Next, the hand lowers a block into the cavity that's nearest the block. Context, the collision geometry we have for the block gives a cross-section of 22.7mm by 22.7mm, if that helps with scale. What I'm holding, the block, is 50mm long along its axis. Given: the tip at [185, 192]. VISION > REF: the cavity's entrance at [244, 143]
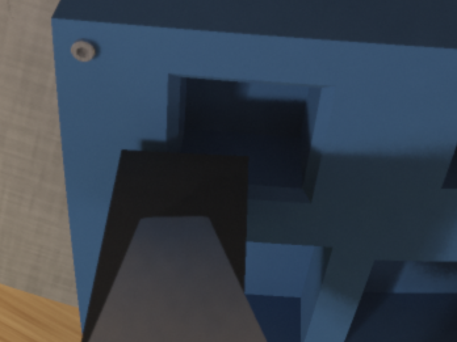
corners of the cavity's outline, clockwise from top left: [179, 83], [322, 94], [302, 195], [175, 185]
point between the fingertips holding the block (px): [175, 263]
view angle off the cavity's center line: 41°
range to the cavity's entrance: 12.6 cm
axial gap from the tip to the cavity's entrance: 2 mm
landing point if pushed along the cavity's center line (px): [186, 184]
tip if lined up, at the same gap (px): [244, 151]

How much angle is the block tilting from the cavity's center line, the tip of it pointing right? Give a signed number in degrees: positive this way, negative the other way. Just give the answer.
-1

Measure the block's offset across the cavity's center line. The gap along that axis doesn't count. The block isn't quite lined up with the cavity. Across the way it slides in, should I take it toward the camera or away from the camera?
toward

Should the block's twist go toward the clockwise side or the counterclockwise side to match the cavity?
clockwise

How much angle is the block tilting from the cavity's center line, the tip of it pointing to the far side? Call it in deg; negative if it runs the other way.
-5

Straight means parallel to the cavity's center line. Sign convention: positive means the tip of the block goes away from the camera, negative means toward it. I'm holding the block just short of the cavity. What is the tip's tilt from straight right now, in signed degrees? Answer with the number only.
-5
